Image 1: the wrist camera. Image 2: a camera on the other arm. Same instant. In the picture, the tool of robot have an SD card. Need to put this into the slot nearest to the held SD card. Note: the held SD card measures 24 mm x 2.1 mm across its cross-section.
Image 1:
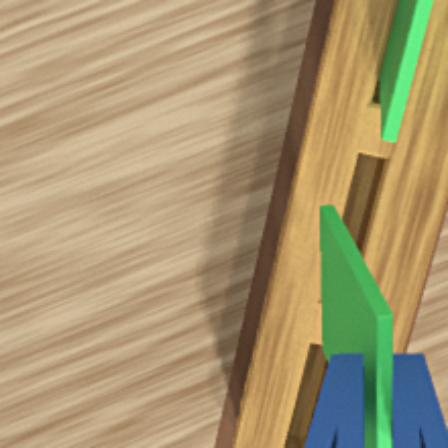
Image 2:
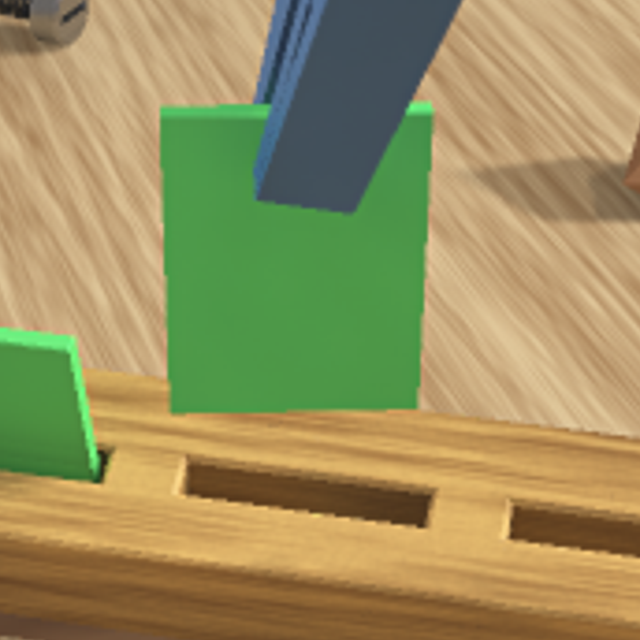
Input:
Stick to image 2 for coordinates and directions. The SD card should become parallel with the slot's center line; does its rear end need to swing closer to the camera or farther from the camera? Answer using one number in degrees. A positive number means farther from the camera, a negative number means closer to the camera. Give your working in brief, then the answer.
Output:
Leading end at (293, 406)
20 mm back along its center line: (295, 227)
If it were straight, that would be at (283, 263)
The difference has a component of 40.4 px farther from the camera
At about 7.93 px/mm, that's 40.4 / 7.93 = 5.1 mm
Its rear end leans asin(5.1 / 20) = 15° that way, so its leading end points closer to the camera
=> -15

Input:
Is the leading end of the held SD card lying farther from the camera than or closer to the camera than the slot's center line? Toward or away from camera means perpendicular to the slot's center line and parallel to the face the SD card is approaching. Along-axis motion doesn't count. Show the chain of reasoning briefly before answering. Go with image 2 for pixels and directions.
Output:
Image 2: leading end at (293, 406), slot at (303, 491)
Image 1: leading end at (327, 277), slot at (352, 231)
Let g be the gap along the axis, d the offset away from image 2's camera, and s the offset to the right in image 2
s ≈ -0.5 mm
In image 2 it looks 8.2 mm out along the axis: 0.61 g + 0.79 d = 8.2
In image 1 it looks -3.5 mm across the axis (right is positive): 1.0 d + 0.05 s = -3.5
Solving: g = 17.9 mm, d = -3.5 mm
=> Closer

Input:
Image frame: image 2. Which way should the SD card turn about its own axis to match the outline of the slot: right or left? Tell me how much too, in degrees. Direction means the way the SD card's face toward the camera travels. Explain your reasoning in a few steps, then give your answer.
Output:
Across its leading end, its midline runs from (169, 409) to (417, 404)
Matched to the slot, that would run from (173, 391) to (416, 422)
So it's rolled about 14° right
=> 14° left

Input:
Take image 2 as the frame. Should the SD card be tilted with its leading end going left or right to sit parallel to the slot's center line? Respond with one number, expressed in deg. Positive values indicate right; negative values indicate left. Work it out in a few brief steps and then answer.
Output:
Leading end at (293, 406)
20 mm back along its center line: (295, 227)
If it were straight, that would be at (283, 263)
The difference has a component of 13.9 px right
At about 11.09 px/mm, that's 13.9 / 11.09 = 1.3 mm
Its rear end leans asin(1.3 / 20) = 4° that way, so its leading end points left
=> 4

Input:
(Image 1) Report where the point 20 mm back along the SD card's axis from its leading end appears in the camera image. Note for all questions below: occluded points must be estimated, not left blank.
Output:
(361, 349)

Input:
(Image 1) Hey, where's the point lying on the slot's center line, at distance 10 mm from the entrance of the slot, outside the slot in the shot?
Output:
(351, 257)

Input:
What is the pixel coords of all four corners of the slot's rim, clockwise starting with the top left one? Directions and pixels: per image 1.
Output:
(358, 153), (385, 159), (347, 306), (321, 300)

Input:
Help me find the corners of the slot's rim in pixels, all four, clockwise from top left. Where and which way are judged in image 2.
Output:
(186, 458), (432, 491), (425, 525), (177, 491)

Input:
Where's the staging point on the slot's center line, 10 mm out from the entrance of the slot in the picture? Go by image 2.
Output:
(299, 430)

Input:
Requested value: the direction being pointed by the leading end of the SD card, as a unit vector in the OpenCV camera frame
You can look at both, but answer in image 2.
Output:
[0.01, 0.81, 0.59]

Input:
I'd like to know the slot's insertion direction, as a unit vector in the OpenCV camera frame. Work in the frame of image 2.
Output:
[0.06, 0.63, 0.78]

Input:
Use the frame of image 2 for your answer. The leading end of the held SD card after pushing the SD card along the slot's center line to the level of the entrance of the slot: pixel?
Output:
(301, 517)

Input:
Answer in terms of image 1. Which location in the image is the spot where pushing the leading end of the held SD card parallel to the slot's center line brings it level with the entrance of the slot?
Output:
(331, 229)

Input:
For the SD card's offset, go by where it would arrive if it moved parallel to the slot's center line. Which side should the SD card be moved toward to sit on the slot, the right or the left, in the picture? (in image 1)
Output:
right
